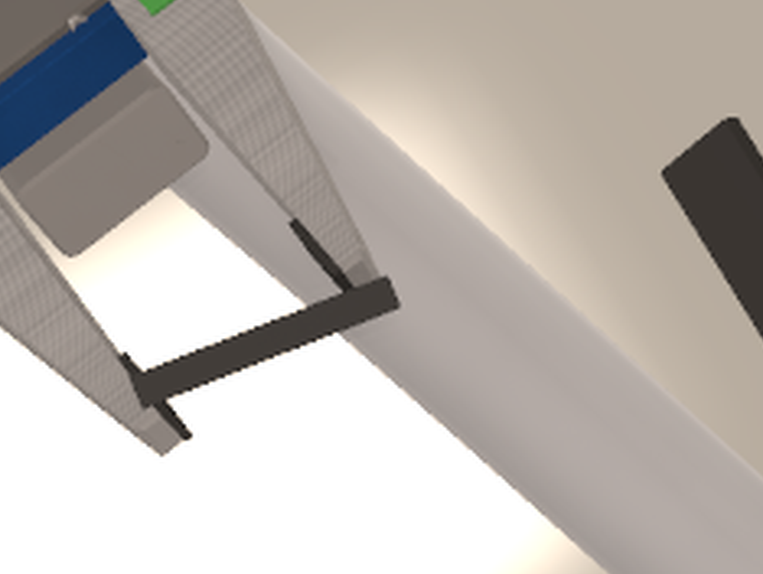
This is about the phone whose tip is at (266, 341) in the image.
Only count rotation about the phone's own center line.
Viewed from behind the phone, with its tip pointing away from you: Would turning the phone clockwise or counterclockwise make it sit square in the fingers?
clockwise
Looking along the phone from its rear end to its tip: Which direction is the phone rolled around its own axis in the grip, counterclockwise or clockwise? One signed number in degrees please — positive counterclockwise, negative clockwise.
17
